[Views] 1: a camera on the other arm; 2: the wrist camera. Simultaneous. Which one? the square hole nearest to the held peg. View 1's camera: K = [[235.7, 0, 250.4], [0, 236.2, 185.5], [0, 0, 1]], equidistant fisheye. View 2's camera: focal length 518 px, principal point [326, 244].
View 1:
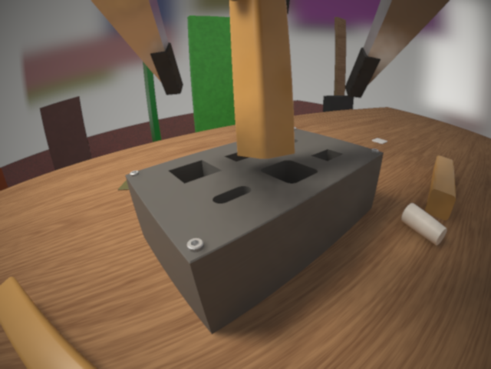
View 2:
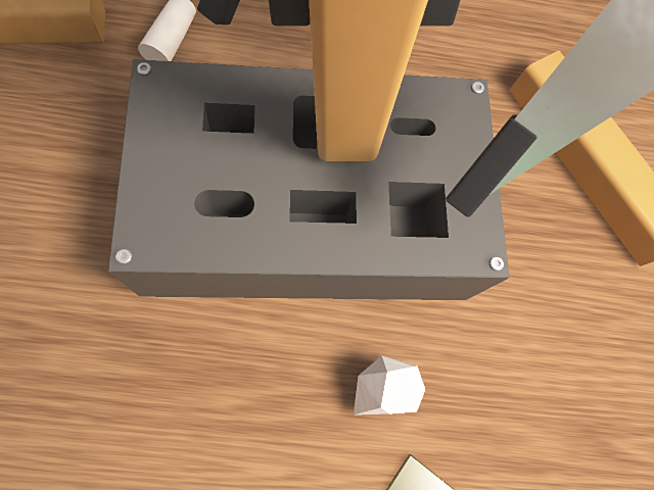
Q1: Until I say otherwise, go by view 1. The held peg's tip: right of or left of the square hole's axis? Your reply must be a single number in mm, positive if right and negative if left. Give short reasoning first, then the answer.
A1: Tip at [266, 153], square hole at [289, 170]
Gap along the axis ≈ 9.7 mm
Pushed straight in, it lands at [266, 170]
Its miss has a component of 23.4 px left
Scale that way ≈ 1.78 px/mm
Offset = 23.4 / 1.78 = 13.1 mm
Answer: -13.1

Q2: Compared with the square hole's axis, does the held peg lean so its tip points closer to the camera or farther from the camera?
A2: closer

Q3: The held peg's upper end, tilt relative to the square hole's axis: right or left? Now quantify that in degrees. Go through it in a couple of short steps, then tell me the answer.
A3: Tip at [266, 153]
50 mm back along its center line: [261, 62]
If it were straight, that would be at [264, 60]
The difference has a component of 4.4 px left
At about 1.95 px/mm, that's 4.4 / 1.95 = 2.3 mm
Its upper end leans asin(2.3 / 50) = 3° that way, so its tip points right
Answer: 3° left

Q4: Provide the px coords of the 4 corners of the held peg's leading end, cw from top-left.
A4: [234, 155], [266, 149], [297, 153], [264, 159]

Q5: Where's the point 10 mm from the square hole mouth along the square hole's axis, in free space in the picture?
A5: [290, 153]

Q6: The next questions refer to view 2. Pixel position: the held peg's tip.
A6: [347, 131]

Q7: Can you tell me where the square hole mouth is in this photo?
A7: [322, 122]

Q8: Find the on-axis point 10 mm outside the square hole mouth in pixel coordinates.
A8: [325, 109]

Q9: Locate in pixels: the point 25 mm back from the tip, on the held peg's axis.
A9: [350, 107]

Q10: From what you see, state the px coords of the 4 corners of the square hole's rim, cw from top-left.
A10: [293, 95], [351, 98], [352, 150], [292, 147]

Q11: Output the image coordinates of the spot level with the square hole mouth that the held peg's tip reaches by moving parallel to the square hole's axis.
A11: [344, 143]
